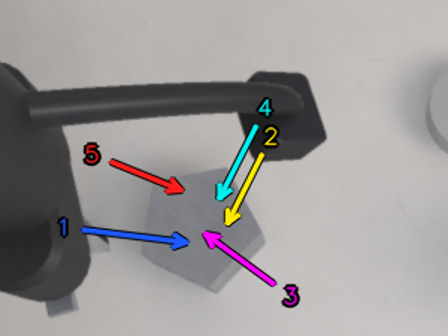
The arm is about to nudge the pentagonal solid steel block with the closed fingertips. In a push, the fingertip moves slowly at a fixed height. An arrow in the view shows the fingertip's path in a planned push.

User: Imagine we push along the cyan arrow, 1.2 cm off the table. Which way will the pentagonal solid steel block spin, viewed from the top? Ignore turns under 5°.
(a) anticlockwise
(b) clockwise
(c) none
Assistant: c
